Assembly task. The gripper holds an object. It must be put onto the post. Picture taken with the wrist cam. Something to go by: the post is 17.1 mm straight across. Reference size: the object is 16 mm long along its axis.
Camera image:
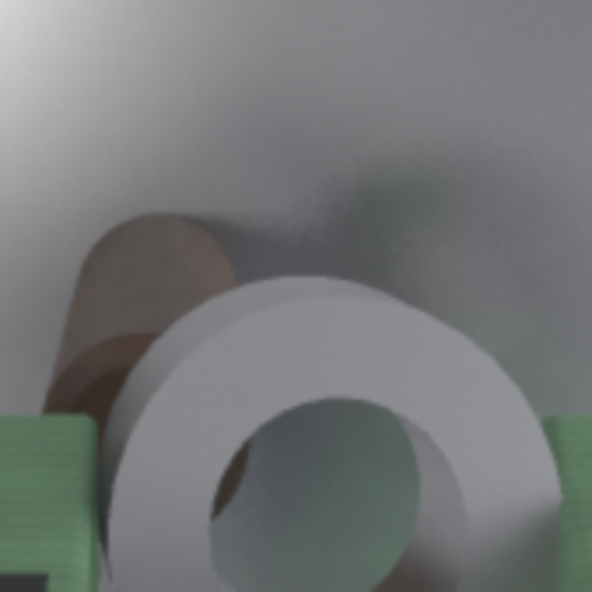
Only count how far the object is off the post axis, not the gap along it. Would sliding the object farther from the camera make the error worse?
Yes
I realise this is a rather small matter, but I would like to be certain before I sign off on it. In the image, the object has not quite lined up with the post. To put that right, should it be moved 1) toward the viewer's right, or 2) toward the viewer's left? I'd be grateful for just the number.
2
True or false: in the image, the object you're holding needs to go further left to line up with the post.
True
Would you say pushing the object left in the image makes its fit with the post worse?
No
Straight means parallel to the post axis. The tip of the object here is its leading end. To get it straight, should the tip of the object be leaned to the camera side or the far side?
Lean it 6° to the camera side.
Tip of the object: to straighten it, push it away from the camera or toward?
Toward
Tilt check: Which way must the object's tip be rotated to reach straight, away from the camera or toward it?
The tip must be rotated 6° toward the camera.
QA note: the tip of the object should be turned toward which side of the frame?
Right
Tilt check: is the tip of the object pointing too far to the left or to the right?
left
